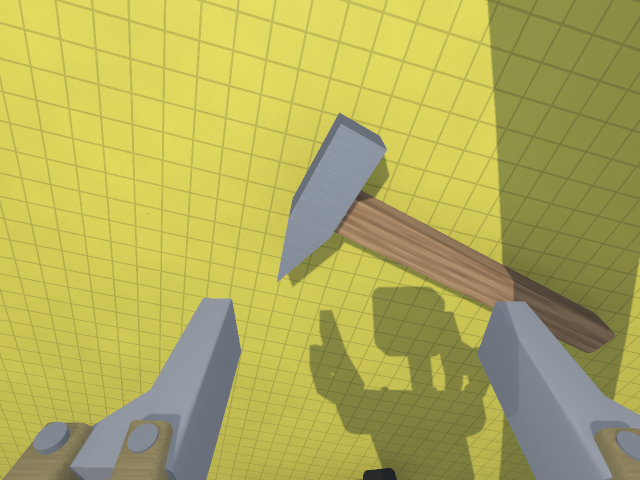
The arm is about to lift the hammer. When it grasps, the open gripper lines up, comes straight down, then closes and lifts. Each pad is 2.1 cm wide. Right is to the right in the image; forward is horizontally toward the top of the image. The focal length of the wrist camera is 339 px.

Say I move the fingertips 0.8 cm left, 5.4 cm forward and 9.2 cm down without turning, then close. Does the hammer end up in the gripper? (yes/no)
no

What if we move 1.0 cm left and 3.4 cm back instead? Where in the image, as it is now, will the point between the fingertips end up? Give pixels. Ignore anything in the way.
(323, 402)

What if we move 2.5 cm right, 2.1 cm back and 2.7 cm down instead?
(419, 315)
